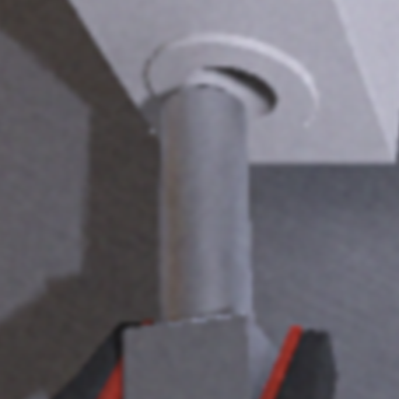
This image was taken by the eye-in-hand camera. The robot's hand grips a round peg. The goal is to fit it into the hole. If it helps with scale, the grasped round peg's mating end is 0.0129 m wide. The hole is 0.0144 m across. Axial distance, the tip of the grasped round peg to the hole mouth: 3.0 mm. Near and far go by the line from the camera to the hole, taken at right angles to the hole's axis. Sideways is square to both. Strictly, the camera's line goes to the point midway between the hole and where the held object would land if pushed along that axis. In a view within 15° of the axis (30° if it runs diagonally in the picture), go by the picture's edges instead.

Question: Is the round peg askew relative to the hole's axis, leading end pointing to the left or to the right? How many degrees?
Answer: left, 10°

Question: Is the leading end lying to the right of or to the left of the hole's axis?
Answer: left

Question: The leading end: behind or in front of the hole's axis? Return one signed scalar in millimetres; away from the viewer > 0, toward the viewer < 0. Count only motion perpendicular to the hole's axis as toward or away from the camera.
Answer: -0.2

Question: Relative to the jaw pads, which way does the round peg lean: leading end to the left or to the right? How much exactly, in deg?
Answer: left, 11°

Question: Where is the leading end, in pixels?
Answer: (204, 103)

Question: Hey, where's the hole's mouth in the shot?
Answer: (231, 93)

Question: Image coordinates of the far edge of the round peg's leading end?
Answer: (201, 121)

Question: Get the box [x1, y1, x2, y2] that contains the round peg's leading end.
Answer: [172, 84, 236, 121]

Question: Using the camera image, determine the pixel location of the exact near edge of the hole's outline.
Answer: (237, 68)

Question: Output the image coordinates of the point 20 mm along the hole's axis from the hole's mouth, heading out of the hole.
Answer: (207, 211)

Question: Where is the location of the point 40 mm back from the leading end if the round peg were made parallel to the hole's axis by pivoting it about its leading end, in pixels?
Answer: (153, 357)

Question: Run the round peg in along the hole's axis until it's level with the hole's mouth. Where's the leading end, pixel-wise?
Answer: (208, 87)

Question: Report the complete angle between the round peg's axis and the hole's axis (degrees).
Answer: 11°
